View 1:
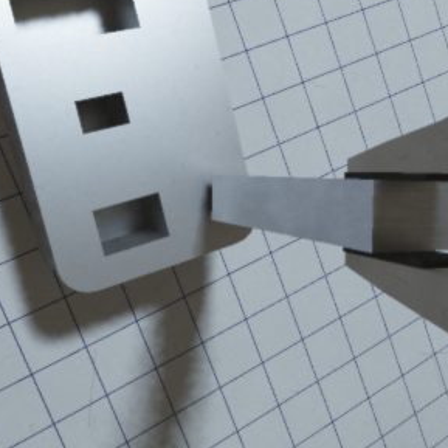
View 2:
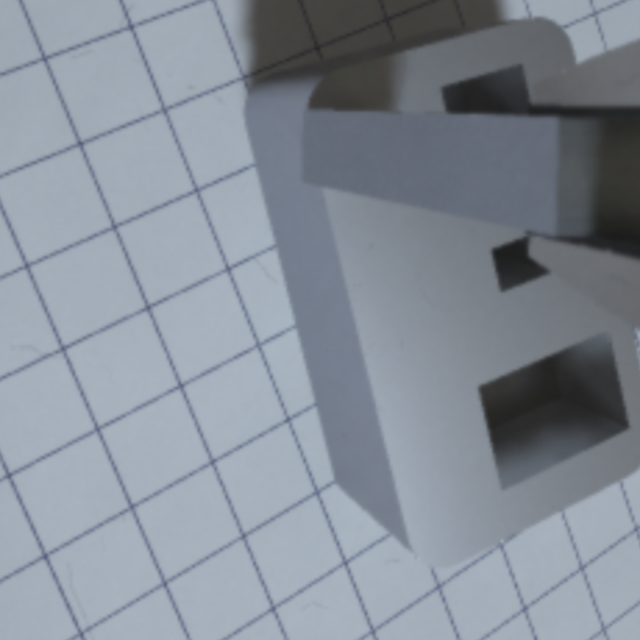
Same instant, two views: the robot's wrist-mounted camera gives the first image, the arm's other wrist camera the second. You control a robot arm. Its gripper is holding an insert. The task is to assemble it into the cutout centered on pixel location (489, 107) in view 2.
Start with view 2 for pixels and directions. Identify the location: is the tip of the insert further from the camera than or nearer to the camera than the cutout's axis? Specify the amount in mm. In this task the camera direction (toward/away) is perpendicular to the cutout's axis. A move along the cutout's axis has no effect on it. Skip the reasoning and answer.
Nearer, 40.9 mm
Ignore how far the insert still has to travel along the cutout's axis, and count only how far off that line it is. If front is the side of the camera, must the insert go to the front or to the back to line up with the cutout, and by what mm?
To the back, 40.9 mm.
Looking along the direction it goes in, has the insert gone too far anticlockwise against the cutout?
No
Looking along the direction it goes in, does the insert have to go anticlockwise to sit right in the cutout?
Yes
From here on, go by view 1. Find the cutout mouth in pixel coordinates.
[132, 223]
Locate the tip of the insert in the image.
[242, 197]
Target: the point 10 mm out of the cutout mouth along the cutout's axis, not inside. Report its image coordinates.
[139, 226]
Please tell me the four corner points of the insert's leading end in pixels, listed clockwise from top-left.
[212, 175], [271, 176], [270, 219], [211, 219]
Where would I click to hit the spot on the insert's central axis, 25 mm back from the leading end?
[271, 200]
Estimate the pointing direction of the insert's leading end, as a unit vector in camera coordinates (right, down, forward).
[-0.42, -0.01, 0.91]
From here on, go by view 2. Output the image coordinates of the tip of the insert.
[351, 146]
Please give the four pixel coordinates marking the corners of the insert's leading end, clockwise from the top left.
[303, 109], [399, 111], [398, 181], [301, 182]
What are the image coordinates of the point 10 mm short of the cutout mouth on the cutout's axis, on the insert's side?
[510, 107]
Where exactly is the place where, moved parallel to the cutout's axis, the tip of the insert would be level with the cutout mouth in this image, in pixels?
[341, 145]
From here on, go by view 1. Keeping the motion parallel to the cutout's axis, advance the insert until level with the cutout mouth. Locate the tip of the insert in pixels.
[235, 196]
